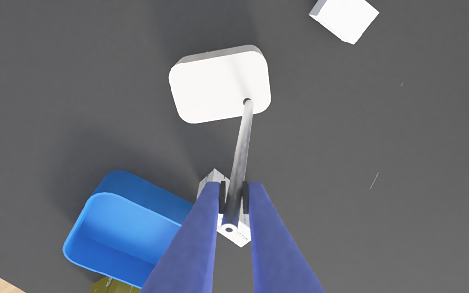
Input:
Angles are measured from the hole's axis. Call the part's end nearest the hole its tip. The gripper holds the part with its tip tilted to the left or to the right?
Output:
The tip is tilted to the right.

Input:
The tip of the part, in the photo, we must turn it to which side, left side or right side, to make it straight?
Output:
left

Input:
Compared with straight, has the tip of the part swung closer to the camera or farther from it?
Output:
closer

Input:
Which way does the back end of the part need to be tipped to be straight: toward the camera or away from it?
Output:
The back end needs to be tipped toward the camera.

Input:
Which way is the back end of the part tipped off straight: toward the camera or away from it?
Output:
The back end is tipped away from the camera.

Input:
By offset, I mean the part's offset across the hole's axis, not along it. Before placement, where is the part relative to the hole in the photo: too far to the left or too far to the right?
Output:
It's too far to the right.
